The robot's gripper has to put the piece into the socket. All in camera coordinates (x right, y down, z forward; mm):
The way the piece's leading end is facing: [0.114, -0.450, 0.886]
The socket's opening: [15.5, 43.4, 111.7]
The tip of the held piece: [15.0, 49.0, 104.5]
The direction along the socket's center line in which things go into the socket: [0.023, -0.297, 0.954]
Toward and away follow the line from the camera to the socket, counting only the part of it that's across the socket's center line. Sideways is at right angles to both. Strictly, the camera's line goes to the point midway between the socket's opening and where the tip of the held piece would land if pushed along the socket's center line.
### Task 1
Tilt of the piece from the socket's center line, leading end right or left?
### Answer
Right
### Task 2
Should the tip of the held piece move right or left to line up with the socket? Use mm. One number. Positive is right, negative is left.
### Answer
0.8
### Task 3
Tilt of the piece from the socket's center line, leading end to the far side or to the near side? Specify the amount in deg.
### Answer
Near side, 8.6°
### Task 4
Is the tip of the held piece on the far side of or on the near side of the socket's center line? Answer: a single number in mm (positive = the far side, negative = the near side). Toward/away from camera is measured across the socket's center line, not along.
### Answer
3.0
